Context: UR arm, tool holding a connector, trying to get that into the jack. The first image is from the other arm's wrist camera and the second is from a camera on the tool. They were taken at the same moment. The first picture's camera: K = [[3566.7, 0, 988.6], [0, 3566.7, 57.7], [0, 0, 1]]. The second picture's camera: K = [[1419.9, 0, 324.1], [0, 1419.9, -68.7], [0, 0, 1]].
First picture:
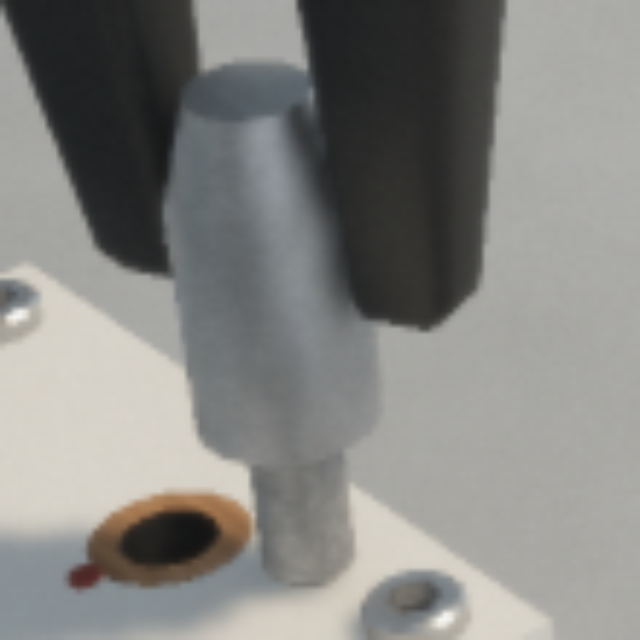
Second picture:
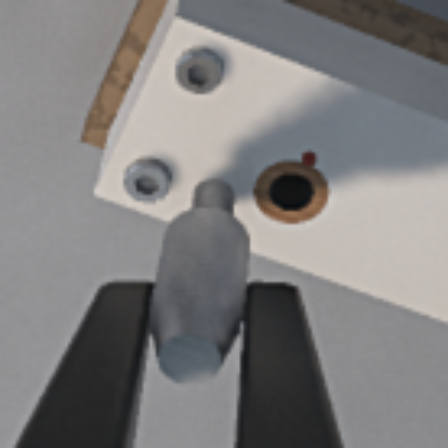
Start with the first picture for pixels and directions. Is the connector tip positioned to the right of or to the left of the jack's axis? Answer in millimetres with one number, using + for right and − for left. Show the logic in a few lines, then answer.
Tip at (310, 568), jack at (169, 537)
Gap along the axis ≈ 0.2 mm
Pushed straight in, it lands at (311, 571)
Its miss has a component of 134.3 px right
Scale that way ≈ 17.26 px/mm
Offset = 134.3 / 17.26 = 7.8 mm
=> 7.8

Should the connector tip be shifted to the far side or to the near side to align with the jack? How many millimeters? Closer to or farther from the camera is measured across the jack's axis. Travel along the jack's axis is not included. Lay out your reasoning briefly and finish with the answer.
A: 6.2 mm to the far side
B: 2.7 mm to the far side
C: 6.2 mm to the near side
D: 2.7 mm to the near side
The first picture: tip at (310, 568), jack at (169, 537)
The second picture: tip at (214, 192), jack at (291, 192)
Let g be the gap along the axis, d the offset away from the first picture's camera, and s the offset to the right in the first picture
s ≈ 7.8 mm
In the first picture it looks -3.4 mm out along the axis: 0.83 g + 0.55 d - 0.01 s = -3.4
In the second picture it looks -10.0 mm across the axis (right is positive): 0.64 d - 0.77 s = -10.0
Solving: g = 0.1 mm, d = -6.2 mm
=> A

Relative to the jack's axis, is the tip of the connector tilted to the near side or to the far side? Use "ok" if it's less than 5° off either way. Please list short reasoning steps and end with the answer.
If it were straight, the connector would be seen about 56° from end-on
It's seen about 55° from end-on
Its tail end leans 56 - 55 = 1° to the near side, so its tip points to the far side
=> ok
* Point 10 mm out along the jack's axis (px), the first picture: (145, 397)
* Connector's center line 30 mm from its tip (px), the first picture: (251, 124)
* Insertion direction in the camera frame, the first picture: [0.04, 0.89, 0.46]
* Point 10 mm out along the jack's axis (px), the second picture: (290, 238)
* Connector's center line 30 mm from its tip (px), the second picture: (191, 346)
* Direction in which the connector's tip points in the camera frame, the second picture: [0.02, -0.40, 0.91]
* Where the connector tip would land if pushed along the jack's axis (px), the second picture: (214, 191)
